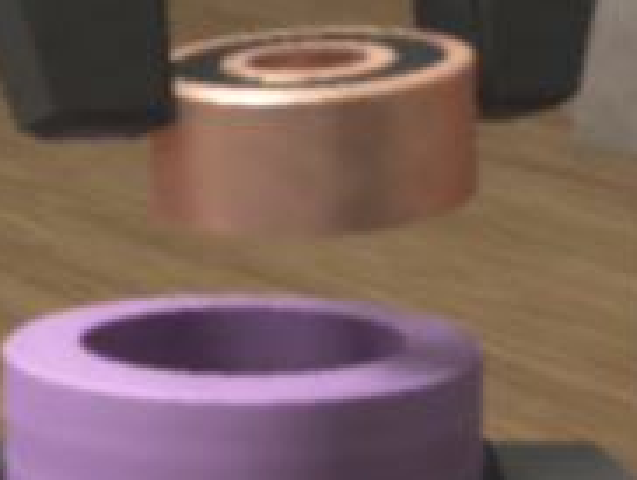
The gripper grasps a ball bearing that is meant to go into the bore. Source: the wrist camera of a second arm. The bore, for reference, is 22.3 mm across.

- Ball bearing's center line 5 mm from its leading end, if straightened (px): (315, 114)
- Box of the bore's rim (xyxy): [78, 306, 408, 375]
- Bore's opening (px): (242, 338)
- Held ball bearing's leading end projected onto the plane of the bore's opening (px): (314, 343)
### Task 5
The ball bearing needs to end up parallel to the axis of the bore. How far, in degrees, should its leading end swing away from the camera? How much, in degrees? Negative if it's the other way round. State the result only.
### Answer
-8
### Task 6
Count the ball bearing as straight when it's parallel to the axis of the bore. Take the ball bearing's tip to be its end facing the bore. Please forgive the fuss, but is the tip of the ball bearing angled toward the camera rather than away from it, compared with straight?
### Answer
No
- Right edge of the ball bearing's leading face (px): (478, 180)
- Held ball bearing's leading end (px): (315, 189)
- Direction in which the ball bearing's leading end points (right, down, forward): [0.07, 0.97, 0.23]
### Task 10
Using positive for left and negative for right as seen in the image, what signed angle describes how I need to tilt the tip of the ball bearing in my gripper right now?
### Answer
4°
